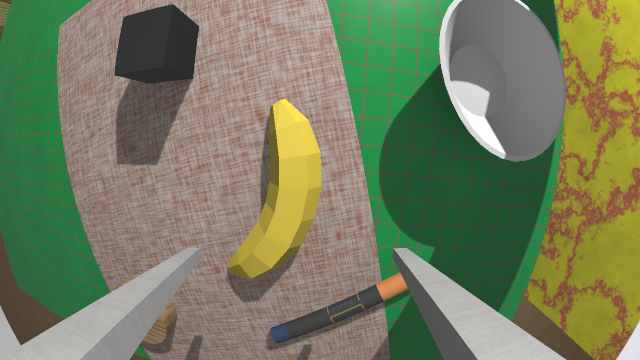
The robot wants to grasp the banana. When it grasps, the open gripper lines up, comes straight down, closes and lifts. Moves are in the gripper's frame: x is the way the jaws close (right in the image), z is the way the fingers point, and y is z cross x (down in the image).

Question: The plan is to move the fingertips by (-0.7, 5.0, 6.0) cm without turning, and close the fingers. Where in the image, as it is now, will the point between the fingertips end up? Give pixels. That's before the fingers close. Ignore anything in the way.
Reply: (293, 278)

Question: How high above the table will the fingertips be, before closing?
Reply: 1.7 cm

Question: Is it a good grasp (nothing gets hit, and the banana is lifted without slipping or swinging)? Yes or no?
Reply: No
